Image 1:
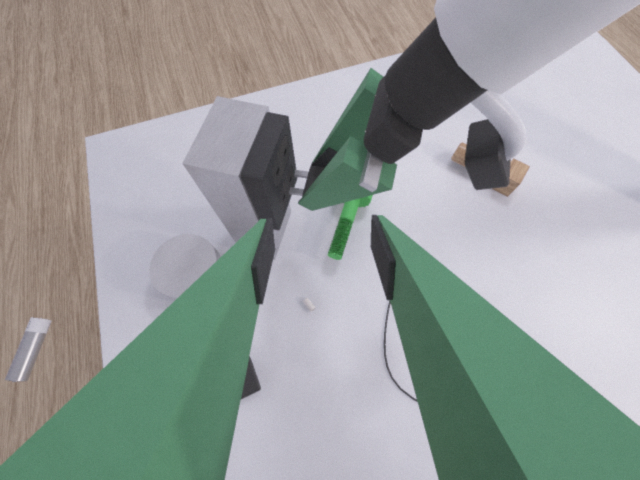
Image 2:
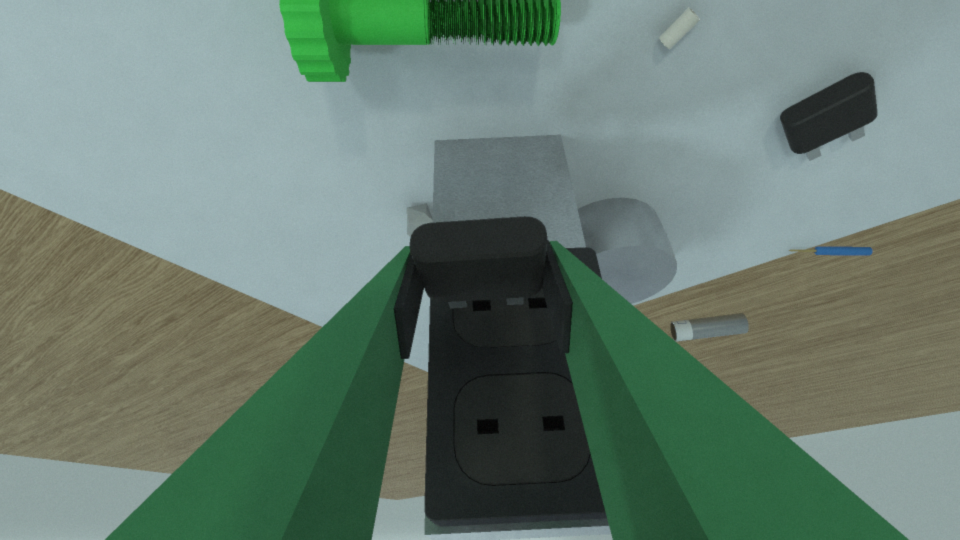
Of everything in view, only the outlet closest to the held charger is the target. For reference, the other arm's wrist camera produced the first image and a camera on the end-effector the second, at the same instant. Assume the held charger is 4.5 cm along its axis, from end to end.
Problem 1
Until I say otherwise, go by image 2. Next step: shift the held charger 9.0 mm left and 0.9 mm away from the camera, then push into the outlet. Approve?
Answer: No. That move goes the wrong way. Tilt the held charger's tail end 3° right and 4° away from the camera, pivoting on its tip. Shift the held charger 9.0 mm right and 0.9 mm away from the camera. Then slide it straight in.
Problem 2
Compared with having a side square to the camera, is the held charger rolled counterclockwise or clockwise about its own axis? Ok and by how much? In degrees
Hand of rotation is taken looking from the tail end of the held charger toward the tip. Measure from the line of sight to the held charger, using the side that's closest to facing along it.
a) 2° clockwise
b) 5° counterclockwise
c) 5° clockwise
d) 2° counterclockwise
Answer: c
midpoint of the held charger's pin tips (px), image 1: (292, 181)
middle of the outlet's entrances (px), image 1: (287, 188)
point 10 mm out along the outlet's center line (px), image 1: (296, 190)
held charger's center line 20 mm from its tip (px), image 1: (310, 184)
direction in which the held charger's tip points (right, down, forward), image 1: [-0.97, -0.16, 0.16]
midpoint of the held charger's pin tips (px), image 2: (486, 302)
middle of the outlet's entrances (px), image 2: (509, 304)
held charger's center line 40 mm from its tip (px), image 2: (478, 245)
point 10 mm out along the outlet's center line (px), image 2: (510, 290)
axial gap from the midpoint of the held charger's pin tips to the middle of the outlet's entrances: 2.7 mm
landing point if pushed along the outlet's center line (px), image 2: (486, 305)
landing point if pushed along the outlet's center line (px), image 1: (289, 181)
